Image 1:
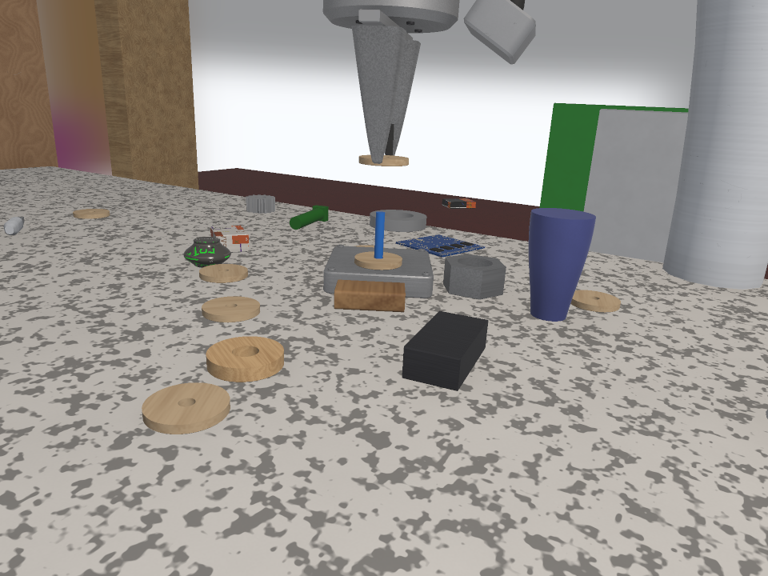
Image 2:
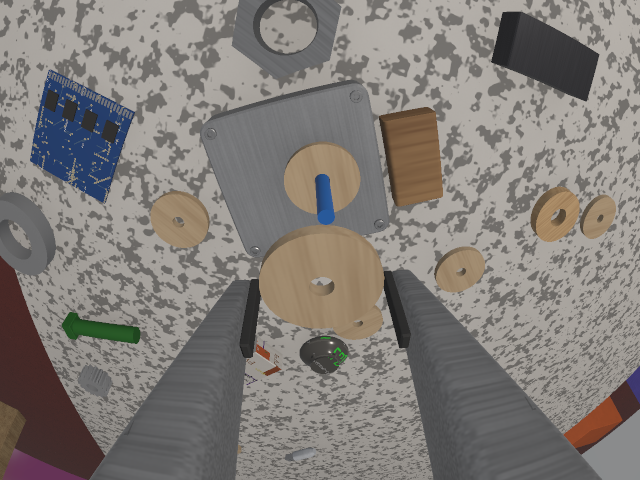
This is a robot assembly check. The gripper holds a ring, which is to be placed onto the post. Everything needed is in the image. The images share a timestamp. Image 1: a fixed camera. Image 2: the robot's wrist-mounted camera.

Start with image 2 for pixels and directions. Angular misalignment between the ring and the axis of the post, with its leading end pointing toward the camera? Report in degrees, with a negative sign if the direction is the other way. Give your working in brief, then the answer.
Leading end at (321, 276)
10 mm back along its center line: (322, 301)
If it were straight, that would be at (322, 301)
The difference has a component of 0.2 px away from the camera
At about 2.83 px/mm, that's 0.2 / 2.83 = 0.1 mm
Its rear end leans asin(0.1 / 10) = 1° that way, so its leading end points toward the camera
So: +1
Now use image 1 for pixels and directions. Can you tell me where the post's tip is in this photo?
(380, 212)
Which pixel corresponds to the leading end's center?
(383, 163)
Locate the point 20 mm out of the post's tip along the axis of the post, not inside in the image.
(381, 183)
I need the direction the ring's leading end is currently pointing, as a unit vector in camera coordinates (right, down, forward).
[-0.04, 0.95, 0.31]
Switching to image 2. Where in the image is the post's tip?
(326, 217)
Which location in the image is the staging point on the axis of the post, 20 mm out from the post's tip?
(329, 249)
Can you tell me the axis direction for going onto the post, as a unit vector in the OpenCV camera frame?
[-0.03, -0.54, 0.84]
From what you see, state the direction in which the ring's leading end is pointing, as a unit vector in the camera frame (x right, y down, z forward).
[-0.03, -0.55, 0.83]
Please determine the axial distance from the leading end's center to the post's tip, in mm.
32.6
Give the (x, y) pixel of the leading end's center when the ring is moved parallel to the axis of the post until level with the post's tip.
(317, 217)
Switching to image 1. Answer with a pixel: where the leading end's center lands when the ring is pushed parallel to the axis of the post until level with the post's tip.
(381, 211)
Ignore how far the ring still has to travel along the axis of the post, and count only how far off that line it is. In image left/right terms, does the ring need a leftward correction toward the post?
Yes
